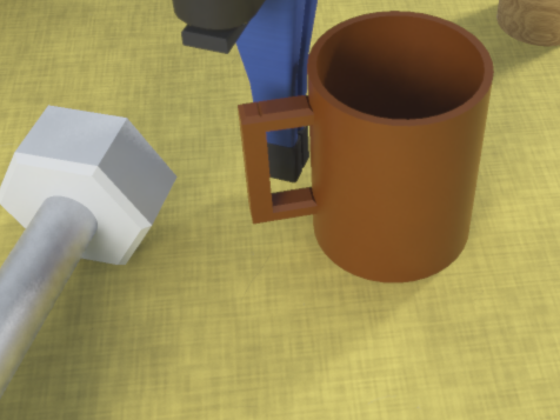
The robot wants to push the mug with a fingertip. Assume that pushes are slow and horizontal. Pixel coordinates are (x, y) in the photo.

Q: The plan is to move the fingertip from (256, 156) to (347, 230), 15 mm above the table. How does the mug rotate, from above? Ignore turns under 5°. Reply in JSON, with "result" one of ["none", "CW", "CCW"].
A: {"result": "CCW"}

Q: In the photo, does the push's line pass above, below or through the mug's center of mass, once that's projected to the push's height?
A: Below it

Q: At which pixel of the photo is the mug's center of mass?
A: (380, 162)

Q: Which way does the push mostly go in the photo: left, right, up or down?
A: right
